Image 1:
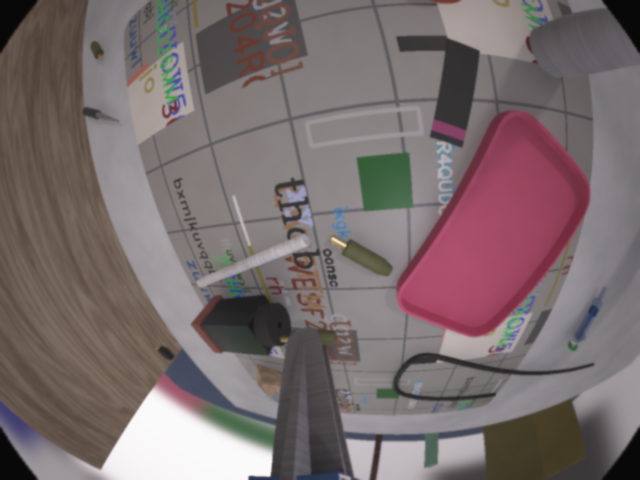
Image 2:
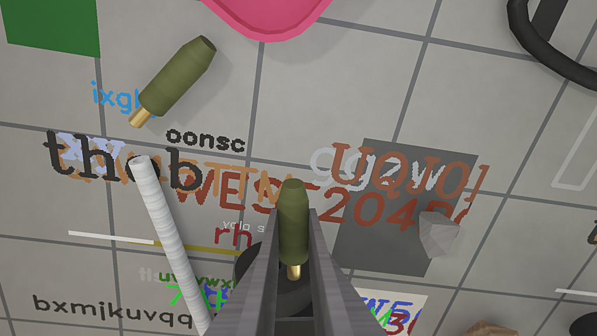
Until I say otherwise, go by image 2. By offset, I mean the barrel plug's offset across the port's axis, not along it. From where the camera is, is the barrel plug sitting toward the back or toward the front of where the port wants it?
front
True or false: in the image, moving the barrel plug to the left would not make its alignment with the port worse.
True
